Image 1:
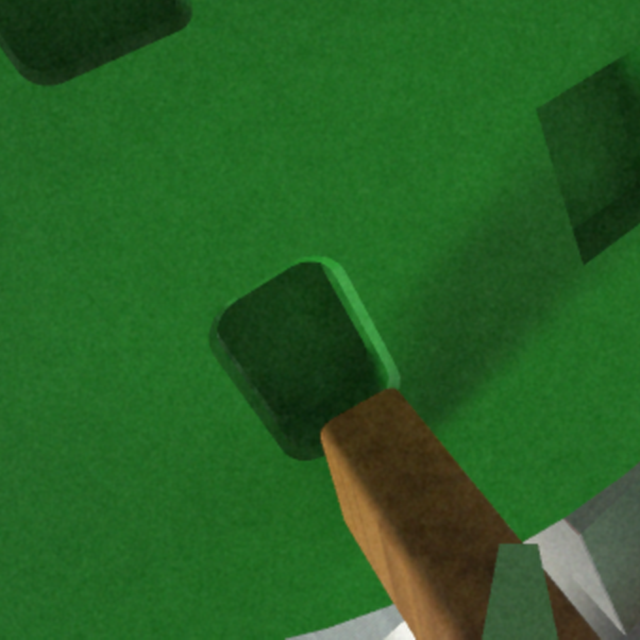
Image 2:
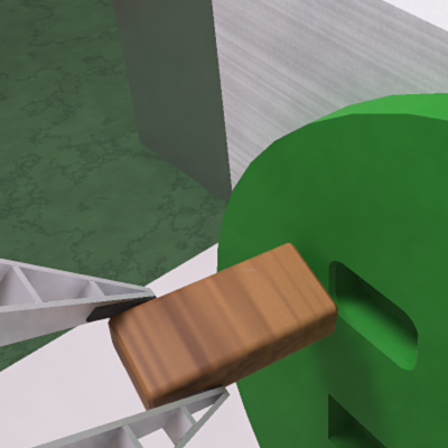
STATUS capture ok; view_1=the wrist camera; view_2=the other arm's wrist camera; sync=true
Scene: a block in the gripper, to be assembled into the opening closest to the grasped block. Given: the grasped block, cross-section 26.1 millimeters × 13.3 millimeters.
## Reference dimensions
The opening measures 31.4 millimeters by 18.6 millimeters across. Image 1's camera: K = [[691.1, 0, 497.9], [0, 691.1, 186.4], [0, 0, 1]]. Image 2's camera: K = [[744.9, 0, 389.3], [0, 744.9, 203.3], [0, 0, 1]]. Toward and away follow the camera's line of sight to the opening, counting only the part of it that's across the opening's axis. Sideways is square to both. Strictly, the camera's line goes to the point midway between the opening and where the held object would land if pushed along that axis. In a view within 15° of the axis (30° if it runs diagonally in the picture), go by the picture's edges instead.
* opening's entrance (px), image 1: [313, 362]
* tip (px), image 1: [369, 455]
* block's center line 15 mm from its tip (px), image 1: [417, 524]
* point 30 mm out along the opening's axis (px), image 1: [400, 483]
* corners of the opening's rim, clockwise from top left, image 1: [205, 325], [323, 251], [401, 392], [304, 464]
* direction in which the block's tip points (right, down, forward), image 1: [-0.60, -0.40, 0.69]
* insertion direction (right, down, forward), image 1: [-0.55, -0.29, 0.78]
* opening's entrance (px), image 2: [370, 314]
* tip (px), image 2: [312, 286]
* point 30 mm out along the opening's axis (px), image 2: [280, 377]
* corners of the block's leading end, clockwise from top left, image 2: [291, 242], [338, 307], [334, 331], [289, 267]
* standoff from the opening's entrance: 5.0 mm
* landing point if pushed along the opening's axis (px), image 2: [326, 277]
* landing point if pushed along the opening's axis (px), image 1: [356, 437]
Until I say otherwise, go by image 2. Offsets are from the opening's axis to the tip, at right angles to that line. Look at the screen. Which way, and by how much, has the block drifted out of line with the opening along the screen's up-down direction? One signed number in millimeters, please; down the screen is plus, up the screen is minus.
-14.9 mm
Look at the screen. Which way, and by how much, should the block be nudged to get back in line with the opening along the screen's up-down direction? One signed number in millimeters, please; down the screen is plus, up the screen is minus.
+14.9 mm
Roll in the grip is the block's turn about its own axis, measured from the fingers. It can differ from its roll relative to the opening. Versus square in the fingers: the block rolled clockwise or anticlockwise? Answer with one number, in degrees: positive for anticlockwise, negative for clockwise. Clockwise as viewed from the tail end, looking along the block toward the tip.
9
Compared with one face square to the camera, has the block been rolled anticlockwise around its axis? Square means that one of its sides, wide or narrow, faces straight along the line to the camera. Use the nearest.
yes
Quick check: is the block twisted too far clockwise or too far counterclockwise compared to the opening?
clockwise
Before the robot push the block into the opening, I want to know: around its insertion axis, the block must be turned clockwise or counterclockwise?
Counterclockwise
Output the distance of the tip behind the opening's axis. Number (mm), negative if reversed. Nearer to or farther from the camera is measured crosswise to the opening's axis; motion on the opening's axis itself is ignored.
9.8
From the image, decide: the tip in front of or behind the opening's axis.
behind
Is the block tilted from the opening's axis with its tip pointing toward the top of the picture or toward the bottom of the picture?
down
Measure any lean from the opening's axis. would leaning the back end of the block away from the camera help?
no
